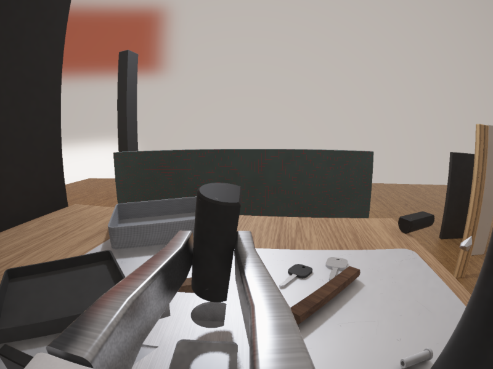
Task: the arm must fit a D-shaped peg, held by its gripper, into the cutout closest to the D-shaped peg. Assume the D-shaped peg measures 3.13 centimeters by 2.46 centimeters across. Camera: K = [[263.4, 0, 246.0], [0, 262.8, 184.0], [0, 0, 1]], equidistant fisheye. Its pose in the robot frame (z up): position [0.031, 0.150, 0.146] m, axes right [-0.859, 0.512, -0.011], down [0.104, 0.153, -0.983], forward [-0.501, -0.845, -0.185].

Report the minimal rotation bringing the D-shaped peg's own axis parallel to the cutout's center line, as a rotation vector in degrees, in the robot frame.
[12, 3, 0]

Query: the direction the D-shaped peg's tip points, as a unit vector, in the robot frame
[0.06, -0.20, -0.98]

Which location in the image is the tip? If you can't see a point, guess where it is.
(214, 287)

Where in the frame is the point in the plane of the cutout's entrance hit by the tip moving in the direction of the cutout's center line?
(216, 314)

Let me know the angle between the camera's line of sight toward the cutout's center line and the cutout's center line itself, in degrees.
51

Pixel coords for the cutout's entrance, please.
(212, 313)

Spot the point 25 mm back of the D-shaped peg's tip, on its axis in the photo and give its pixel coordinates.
(217, 257)

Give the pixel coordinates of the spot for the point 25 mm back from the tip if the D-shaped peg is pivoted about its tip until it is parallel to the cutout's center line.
(212, 254)

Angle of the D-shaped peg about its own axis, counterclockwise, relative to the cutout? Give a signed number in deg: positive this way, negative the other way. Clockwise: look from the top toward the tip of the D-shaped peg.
0

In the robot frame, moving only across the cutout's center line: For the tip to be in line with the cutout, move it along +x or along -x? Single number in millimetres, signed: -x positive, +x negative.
-3

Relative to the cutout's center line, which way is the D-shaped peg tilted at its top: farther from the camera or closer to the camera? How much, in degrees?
9° closer

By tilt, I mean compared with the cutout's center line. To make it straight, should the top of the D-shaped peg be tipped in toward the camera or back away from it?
It should be tipped 9 degrees back away from the camera.

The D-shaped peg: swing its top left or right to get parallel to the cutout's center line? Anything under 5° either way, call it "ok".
left

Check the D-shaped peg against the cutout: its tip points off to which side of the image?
Left

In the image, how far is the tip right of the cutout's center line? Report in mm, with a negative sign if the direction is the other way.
+3

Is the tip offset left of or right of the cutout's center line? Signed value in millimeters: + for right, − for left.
+3

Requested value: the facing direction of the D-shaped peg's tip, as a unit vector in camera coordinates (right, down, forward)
[-0.14, 0.94, 0.32]
